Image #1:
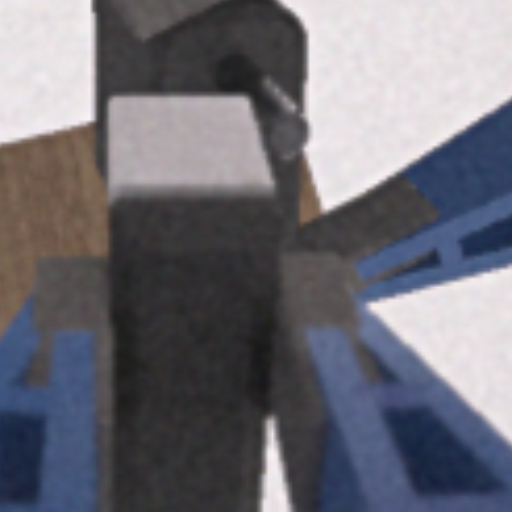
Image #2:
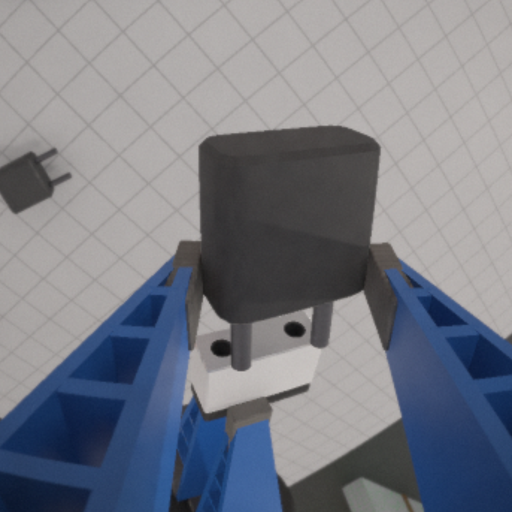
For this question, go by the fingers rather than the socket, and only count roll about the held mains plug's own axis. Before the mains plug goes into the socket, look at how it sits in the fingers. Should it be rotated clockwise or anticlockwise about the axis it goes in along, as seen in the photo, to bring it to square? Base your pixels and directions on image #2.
It should be rotated clockwise.
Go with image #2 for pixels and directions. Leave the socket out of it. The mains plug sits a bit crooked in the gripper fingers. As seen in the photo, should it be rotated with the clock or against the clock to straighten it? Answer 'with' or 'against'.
with
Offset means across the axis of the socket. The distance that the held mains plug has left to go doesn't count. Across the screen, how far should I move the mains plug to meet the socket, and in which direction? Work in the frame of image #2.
5.6 mm to the left
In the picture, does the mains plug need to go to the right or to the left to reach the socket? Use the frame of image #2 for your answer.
It needs to go to the left.
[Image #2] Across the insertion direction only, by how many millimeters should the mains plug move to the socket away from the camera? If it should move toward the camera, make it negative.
+8.3 mm
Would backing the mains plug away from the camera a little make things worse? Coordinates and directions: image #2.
No
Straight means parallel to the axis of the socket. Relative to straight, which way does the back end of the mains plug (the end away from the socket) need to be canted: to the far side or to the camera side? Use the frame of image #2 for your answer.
Camera side
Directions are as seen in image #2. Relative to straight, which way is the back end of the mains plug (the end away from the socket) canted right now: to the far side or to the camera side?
Far side
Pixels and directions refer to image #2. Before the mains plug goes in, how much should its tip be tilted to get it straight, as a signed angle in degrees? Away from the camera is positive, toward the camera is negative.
+9°
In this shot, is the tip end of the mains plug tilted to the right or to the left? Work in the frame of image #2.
It's tilted to the right.
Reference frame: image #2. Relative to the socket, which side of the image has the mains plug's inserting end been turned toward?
Right
